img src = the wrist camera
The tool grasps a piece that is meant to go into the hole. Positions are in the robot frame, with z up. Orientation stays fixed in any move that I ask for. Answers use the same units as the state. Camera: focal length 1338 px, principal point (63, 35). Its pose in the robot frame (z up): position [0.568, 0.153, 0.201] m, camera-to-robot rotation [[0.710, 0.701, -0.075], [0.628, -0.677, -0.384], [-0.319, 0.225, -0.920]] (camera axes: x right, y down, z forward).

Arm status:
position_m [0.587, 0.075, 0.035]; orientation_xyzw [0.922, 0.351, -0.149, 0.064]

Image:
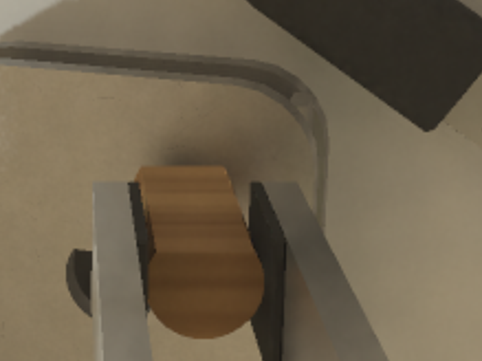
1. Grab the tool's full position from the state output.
[0.587, 0.075, 0.035]

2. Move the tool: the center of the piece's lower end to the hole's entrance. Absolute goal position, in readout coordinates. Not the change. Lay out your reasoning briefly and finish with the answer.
Now at [0.587, 0.075, 0.035]
Move by [0.002, -0.020, -0.003]
x: 0.587 + 0.002 = 0.589
y: 0.075 - 0.020 = 0.055
z: 0.035 - 0.003 = 0.032
Answer: [0.589, 0.055, 0.032]
